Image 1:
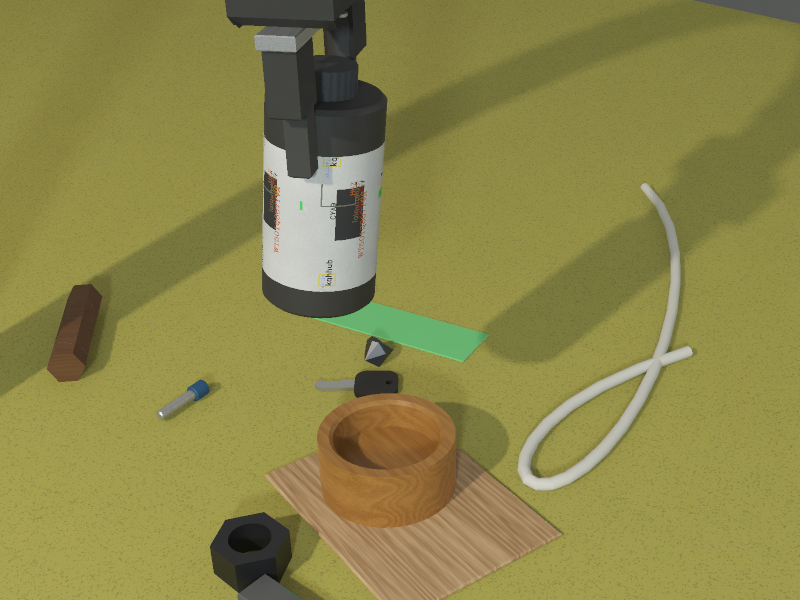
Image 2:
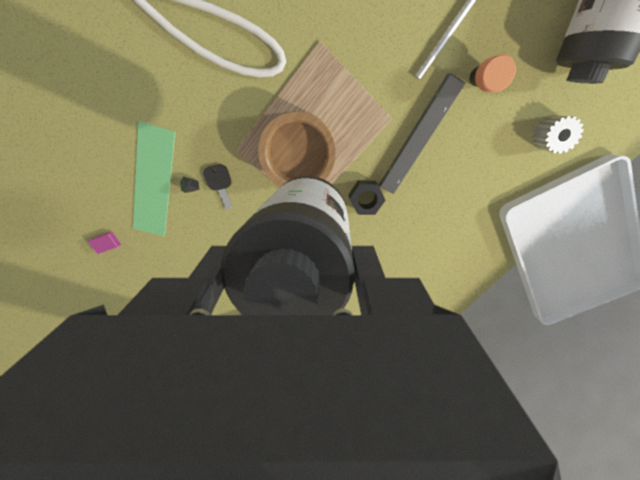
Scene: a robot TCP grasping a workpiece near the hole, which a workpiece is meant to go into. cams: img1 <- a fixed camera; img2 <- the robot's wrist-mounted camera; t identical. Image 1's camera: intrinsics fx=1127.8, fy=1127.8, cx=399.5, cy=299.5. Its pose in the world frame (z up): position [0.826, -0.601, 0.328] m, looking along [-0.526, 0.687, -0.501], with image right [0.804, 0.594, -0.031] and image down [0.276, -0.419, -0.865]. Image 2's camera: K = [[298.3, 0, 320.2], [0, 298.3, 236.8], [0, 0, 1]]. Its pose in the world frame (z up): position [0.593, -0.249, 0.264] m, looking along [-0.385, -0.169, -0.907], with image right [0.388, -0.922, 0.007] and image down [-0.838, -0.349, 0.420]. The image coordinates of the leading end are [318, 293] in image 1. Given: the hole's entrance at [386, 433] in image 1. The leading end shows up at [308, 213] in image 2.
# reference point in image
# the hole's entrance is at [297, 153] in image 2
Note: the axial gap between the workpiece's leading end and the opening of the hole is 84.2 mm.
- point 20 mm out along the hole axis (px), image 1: [384, 399]
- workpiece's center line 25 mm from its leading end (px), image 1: [320, 243]
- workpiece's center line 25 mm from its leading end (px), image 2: [304, 224]
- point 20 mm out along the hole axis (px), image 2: [295, 158]
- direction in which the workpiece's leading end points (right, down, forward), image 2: [0.05, -0.34, 0.94]
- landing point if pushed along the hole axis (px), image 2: [311, 182]
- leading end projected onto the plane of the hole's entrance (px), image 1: [330, 441]

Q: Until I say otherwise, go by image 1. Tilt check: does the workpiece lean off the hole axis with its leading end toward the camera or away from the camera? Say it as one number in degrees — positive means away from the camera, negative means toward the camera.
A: -2

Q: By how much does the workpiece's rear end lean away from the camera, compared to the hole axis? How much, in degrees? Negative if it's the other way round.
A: 2

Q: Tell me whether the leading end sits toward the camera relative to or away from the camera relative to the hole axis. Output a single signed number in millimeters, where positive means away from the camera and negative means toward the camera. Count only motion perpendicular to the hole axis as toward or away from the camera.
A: -4.1

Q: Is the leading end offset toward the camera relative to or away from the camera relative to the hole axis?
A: toward

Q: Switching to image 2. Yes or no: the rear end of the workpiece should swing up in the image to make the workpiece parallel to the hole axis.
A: no
